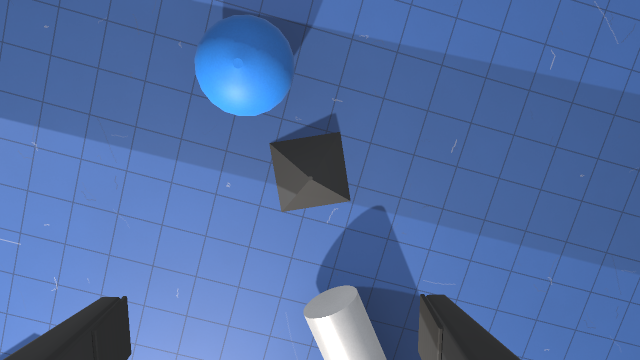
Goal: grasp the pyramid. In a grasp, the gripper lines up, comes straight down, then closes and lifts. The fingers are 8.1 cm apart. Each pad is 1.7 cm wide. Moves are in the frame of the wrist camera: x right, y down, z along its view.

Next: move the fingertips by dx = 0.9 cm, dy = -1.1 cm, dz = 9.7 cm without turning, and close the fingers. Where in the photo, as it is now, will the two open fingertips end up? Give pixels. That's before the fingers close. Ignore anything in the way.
[229, 240] and [396, 239]

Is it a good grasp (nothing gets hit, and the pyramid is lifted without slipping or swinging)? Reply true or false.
false

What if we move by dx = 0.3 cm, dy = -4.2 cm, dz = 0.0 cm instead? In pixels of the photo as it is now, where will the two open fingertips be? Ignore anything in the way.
[140, 174] and [429, 173]

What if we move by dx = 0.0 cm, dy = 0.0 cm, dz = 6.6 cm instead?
[193, 276] and [386, 275]

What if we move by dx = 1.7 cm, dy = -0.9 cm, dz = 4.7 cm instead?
[224, 263] and [436, 262]

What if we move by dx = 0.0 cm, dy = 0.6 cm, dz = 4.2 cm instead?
[175, 306] and [395, 305]
